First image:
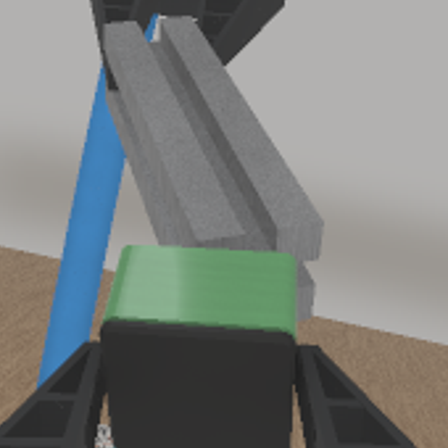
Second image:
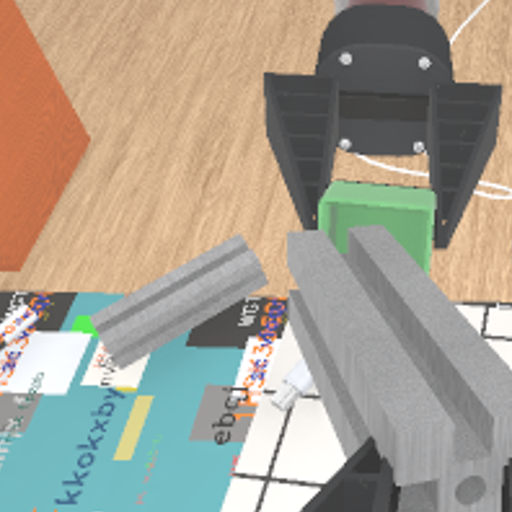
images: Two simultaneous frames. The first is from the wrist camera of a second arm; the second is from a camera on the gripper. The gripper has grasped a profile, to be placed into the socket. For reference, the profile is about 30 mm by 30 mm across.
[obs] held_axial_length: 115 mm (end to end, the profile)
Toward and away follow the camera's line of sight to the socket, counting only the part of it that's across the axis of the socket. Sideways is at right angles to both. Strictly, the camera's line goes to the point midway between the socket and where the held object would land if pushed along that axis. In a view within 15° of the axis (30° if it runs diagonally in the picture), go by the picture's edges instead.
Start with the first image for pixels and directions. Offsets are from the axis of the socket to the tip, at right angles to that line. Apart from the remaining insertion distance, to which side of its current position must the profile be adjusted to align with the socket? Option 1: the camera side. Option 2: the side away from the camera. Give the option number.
1
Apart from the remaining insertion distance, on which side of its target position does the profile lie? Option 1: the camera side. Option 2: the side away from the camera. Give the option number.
2
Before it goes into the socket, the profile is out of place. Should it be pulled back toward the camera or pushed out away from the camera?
Pulled back
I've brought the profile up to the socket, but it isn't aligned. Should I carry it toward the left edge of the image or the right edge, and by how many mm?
The left edge, 10.2 mm
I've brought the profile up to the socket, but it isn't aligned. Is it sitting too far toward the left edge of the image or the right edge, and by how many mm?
The right edge, 10.2 mm
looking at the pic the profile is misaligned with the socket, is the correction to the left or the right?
to the left
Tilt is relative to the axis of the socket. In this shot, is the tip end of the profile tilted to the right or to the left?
It's tilted to the right.
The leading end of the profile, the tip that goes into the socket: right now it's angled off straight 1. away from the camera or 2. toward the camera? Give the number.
2
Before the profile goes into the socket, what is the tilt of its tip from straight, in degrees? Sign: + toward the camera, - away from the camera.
+2°
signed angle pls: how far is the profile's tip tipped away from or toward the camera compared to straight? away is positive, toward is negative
-2°
